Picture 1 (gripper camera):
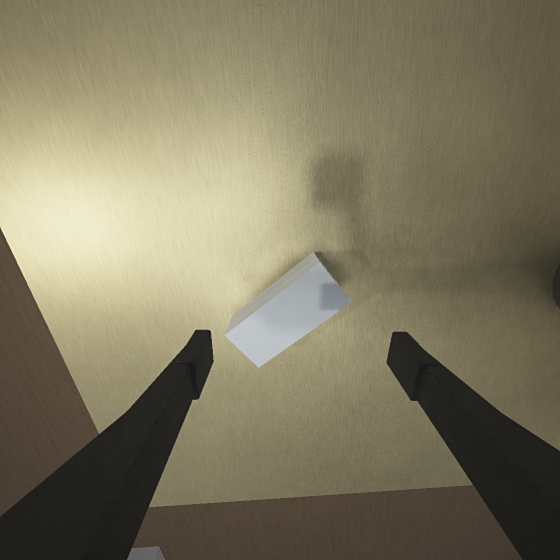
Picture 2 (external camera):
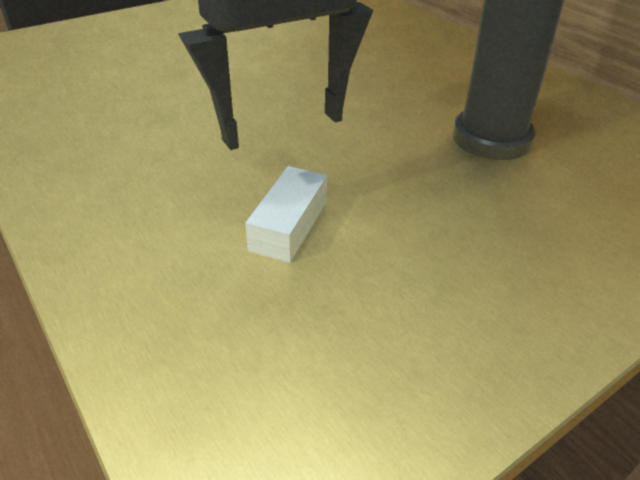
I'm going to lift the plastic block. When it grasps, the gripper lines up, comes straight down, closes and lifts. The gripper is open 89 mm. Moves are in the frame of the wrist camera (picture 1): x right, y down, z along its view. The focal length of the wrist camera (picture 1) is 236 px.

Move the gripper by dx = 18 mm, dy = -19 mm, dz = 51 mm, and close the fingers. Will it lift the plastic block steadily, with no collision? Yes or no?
No
